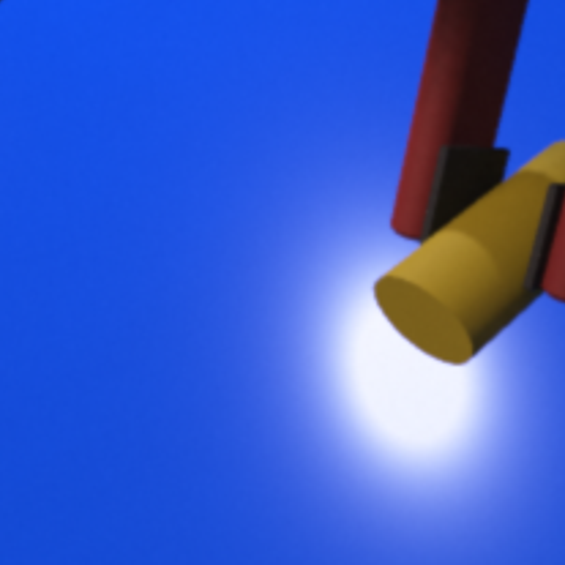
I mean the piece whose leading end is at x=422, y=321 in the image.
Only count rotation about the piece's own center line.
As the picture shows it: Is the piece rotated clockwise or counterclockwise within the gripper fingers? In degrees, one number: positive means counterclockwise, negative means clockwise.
-15

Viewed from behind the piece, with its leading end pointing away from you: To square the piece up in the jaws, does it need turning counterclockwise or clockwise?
clockwise

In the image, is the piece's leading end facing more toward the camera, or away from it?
toward
